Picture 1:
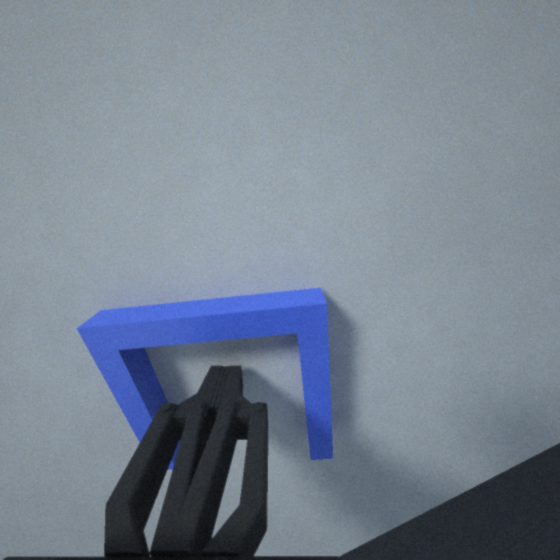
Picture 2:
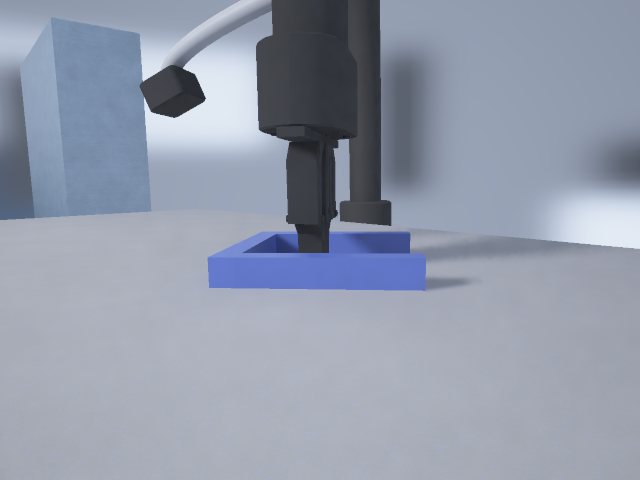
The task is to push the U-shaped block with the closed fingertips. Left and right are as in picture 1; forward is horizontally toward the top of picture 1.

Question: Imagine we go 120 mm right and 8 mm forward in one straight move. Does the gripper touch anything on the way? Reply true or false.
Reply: true
